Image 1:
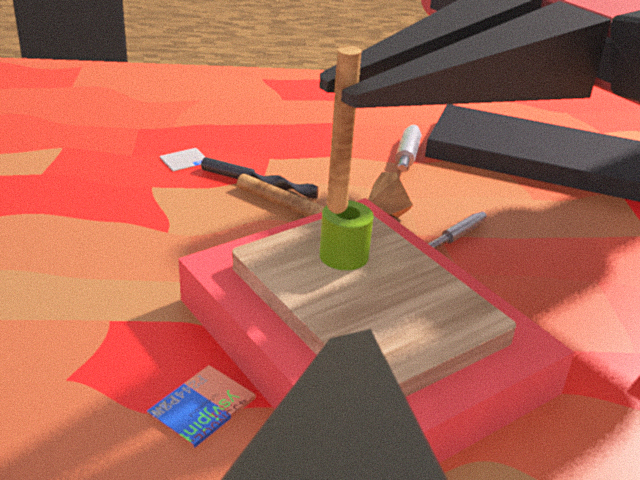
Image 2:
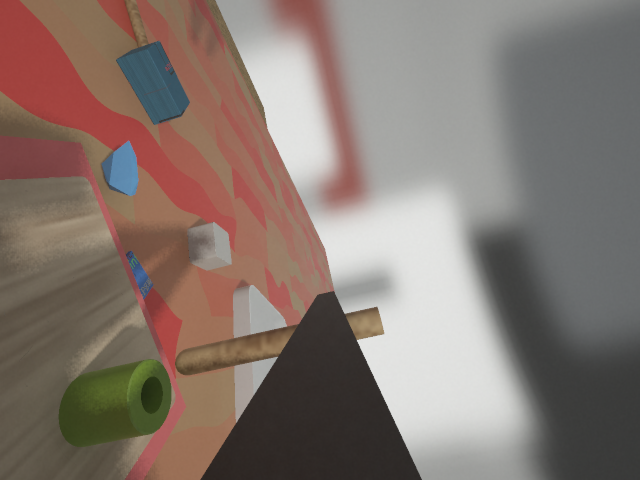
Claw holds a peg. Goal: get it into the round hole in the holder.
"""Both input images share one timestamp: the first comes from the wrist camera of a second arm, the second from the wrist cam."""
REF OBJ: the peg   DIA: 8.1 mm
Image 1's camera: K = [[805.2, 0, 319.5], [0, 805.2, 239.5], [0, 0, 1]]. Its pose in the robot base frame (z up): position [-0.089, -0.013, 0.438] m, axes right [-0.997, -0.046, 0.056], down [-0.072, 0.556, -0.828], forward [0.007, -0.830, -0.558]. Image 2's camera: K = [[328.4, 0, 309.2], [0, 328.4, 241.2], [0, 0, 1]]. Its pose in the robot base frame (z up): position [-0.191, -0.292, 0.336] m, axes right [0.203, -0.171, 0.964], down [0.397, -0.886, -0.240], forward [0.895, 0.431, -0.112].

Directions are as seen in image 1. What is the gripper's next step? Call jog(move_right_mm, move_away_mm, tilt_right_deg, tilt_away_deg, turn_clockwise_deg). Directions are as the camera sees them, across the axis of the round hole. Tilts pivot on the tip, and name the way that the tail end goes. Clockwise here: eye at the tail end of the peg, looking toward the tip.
jog(4.4, 7.9, 0, 0, 0)
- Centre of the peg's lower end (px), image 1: (336, 211)
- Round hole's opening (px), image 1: (347, 212)
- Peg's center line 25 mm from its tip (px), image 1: (341, 153)
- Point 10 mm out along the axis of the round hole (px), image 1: (349, 191)
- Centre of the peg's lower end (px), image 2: (177, 364)
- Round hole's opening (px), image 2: (152, 394)
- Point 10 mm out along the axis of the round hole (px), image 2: (184, 388)
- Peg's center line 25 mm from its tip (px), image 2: (252, 347)
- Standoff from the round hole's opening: 5.1 mm
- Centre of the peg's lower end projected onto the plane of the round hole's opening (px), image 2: (162, 367)
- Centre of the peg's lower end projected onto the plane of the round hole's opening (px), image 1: (335, 222)
